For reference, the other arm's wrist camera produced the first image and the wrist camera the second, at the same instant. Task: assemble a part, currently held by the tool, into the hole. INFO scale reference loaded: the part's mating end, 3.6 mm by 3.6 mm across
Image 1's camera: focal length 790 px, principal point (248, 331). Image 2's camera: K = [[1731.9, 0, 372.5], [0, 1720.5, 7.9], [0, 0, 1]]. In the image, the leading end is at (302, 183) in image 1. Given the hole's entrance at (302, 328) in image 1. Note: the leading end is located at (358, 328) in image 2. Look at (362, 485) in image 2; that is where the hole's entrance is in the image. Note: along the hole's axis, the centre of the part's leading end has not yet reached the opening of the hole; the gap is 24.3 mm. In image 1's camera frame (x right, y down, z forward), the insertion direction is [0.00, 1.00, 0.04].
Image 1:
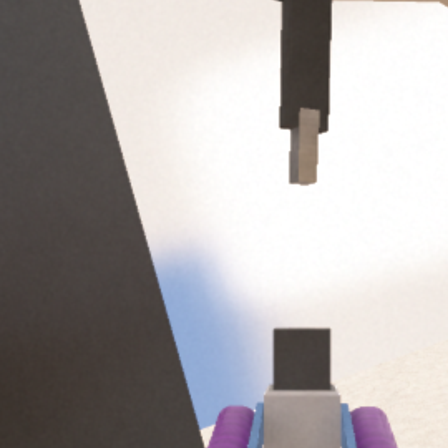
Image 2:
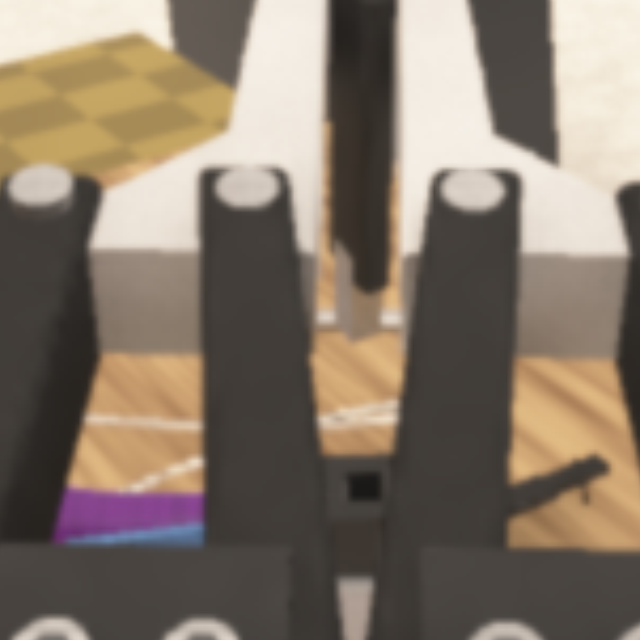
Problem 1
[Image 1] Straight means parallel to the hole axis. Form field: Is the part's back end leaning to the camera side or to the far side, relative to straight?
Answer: The back end leans 2° to the far side.
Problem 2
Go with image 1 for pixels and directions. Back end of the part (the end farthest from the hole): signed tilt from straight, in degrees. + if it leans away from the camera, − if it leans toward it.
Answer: 2°
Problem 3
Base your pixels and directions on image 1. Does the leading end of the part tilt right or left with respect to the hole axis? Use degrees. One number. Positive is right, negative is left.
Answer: -1
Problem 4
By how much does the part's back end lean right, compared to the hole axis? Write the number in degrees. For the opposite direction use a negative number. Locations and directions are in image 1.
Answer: +1
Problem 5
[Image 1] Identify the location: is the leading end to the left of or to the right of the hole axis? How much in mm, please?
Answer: right, 0.1 mm
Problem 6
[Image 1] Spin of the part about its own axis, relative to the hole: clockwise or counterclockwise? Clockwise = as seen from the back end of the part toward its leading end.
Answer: counterclockwise
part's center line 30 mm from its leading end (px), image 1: (306, 4)
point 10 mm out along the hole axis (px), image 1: (302, 269)
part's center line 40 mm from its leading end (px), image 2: (361, 17)
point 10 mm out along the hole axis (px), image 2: (360, 423)
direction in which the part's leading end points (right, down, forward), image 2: [-0.01, 0.83, 0.56]
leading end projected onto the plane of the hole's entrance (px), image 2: (363, 486)
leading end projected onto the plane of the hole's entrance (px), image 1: (302, 328)
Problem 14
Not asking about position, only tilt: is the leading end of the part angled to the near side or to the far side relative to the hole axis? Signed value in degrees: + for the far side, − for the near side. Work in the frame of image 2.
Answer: +1
